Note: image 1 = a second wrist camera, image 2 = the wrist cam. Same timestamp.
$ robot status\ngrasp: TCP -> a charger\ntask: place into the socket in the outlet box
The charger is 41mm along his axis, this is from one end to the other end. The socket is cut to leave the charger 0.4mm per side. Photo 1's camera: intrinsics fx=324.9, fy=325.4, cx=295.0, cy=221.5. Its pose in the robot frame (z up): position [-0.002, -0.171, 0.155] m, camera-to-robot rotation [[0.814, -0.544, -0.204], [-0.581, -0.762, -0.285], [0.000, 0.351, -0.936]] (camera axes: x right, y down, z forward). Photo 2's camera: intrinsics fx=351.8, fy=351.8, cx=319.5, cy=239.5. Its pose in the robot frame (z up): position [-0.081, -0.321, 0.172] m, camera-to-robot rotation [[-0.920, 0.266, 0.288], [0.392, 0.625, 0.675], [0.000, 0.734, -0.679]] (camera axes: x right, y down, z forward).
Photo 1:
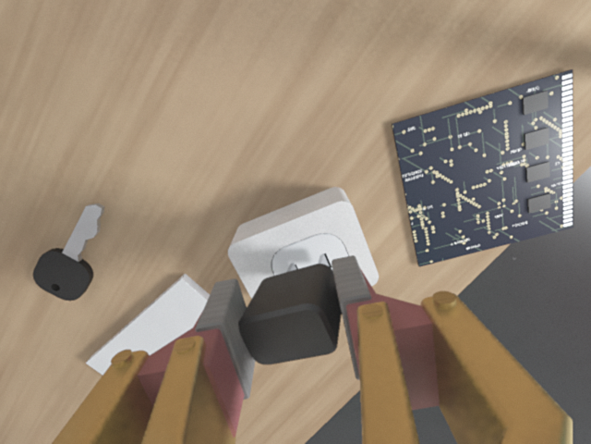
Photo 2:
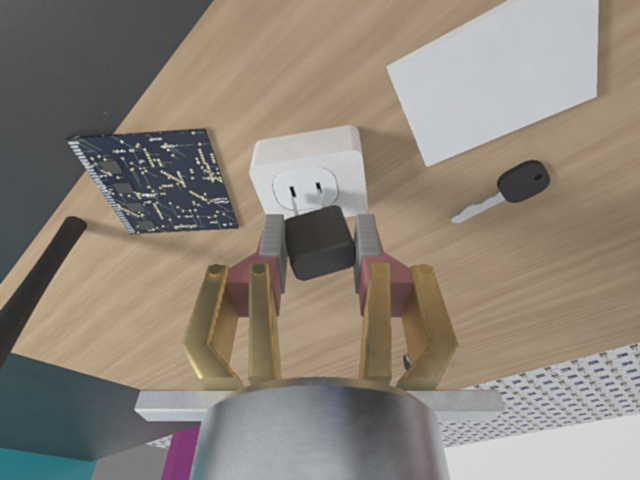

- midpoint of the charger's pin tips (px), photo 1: [310, 265]
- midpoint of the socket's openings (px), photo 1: [311, 266]
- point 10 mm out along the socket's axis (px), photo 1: [312, 279]
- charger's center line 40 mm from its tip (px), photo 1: [285, 336]
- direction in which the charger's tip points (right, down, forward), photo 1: [0.21, -0.37, 0.91]
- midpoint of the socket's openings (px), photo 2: [305, 190]
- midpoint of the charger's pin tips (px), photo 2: [306, 197]
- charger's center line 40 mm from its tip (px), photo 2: [324, 262]
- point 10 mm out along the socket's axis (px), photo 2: [305, 203]
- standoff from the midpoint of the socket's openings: 2.8 mm
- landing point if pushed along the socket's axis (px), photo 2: [306, 193]
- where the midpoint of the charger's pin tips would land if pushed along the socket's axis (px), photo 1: [309, 261]
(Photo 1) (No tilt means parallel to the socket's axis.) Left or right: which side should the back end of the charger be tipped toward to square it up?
Right
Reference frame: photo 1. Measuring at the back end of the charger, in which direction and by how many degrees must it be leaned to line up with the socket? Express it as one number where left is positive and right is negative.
-12°
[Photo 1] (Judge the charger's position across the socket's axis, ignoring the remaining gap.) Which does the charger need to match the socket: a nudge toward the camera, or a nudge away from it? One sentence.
It needs a nudge away from the camera.
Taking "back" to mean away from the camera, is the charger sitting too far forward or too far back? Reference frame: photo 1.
too far forward
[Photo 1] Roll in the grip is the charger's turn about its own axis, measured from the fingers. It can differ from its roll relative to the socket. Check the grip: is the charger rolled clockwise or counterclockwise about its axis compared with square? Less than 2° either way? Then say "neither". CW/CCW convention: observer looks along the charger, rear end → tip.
counterclockwise
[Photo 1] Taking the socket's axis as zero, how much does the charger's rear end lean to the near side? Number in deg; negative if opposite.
-1
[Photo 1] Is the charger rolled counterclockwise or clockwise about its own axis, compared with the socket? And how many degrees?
counterclockwise, 1°
